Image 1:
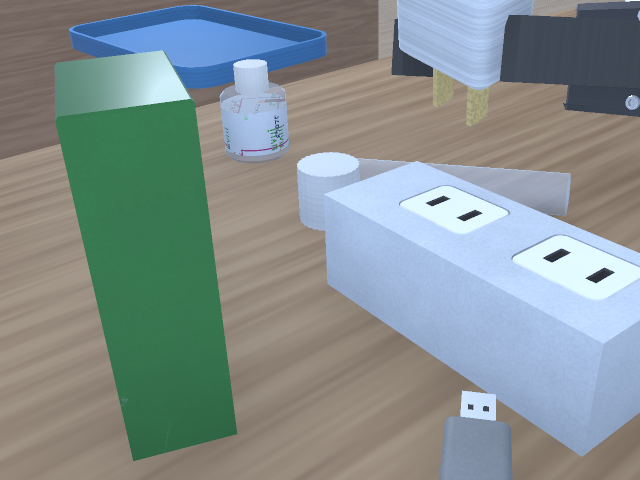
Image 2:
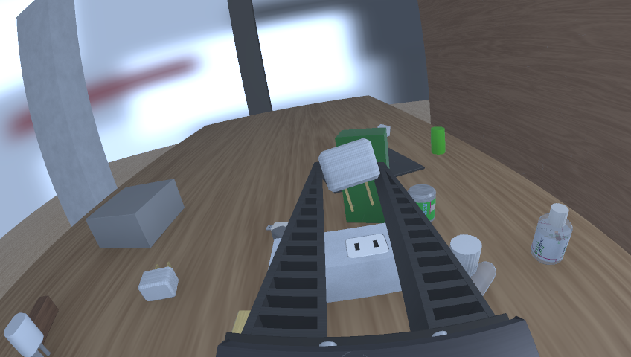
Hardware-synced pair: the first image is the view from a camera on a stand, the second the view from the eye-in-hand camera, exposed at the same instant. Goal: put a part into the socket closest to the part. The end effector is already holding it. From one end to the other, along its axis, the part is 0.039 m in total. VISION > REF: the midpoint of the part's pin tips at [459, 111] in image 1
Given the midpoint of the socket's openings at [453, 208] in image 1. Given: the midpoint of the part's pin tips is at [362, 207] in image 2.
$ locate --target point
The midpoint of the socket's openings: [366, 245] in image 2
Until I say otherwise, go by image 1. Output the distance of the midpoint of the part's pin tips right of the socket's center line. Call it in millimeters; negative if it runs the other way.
0.2

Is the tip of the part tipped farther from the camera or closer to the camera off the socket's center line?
Farther

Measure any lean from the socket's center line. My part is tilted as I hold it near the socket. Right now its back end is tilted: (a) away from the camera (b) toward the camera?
b

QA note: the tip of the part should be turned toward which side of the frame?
Left

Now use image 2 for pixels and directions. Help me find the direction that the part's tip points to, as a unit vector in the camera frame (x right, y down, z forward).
[0.32, 0.93, 0.15]

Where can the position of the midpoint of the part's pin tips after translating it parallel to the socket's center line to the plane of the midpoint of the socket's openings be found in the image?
[366, 245]

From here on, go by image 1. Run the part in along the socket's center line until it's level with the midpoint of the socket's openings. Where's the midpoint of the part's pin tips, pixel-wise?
[454, 208]

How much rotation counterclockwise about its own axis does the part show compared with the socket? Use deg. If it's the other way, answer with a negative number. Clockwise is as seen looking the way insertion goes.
-1.2

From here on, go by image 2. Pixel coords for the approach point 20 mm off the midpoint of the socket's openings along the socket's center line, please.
[364, 220]

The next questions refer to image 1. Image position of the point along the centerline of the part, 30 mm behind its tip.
[462, 9]

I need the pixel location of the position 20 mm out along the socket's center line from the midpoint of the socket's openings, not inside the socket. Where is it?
[457, 143]

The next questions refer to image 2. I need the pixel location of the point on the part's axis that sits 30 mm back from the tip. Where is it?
[347, 160]
